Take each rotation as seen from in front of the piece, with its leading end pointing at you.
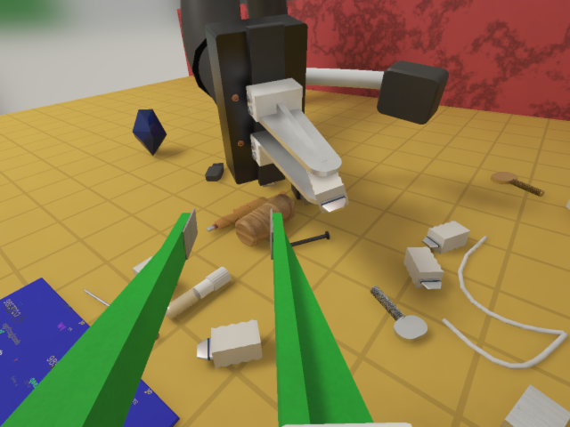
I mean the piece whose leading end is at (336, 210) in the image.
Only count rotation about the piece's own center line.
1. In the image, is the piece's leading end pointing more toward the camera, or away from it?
toward
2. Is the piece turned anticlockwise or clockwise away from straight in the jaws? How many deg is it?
anticlockwise, 19°
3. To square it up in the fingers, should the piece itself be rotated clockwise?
yes
